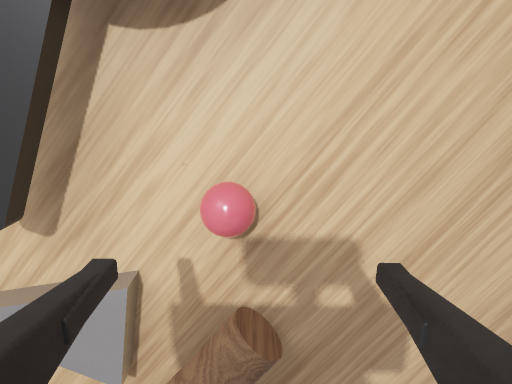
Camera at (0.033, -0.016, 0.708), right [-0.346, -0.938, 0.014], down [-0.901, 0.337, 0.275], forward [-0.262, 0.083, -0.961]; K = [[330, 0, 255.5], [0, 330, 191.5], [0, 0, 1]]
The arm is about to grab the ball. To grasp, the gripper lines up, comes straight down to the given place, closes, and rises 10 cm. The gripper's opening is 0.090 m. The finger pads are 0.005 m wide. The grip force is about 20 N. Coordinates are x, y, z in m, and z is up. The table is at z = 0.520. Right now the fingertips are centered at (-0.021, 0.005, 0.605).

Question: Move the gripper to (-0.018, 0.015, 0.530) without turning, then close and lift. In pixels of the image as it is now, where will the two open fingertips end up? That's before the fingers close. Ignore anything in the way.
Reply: (150, 203) and (309, 206)

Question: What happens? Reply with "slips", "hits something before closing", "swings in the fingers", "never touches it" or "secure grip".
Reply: secure grip

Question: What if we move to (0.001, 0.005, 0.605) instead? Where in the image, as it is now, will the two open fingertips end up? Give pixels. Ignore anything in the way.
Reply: (87, 212) and (359, 216)

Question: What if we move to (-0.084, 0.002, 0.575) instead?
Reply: (207, 345) and (392, 347)

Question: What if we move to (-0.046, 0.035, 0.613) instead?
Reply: (65, 367) and (319, 369)

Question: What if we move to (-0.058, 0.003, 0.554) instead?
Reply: (190, 278) and (361, 281)

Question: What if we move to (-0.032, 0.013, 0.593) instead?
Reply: (123, 284) and (351, 287)

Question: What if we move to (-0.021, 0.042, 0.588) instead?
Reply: (50, 277) and (273, 280)

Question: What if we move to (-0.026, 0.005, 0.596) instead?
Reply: (133, 268) and (371, 272)

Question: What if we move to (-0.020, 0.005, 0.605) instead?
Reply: (116, 265) and (374, 269)
